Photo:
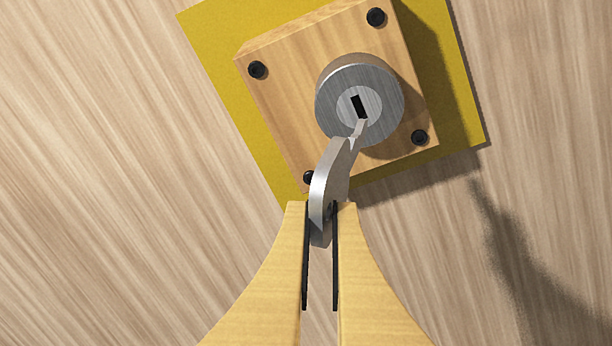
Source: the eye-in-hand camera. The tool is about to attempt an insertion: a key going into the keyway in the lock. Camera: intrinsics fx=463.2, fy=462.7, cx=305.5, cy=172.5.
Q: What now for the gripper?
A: Tilt the key's rear end 19° right and 5° towards the camera, pivoting on its leading end. Turn it 24° counterclockwise, as seen from its rear end. Move the key 0.7 mm left and 0.5 mm away from the camera. Then slide it straight in.
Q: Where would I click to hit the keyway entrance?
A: (359, 107)
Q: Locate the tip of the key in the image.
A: (364, 122)
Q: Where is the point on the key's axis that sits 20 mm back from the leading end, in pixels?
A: (343, 166)
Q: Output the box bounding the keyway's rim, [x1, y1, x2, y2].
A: [350, 94, 368, 121]
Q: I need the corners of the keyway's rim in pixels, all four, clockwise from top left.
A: (350, 97), (358, 94), (368, 117), (359, 121)
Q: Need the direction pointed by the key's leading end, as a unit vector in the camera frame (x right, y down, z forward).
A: [0.33, -0.58, 0.74]
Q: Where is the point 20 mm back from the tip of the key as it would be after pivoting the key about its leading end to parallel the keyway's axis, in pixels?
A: (370, 156)
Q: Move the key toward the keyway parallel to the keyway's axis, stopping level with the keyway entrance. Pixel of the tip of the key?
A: (361, 105)
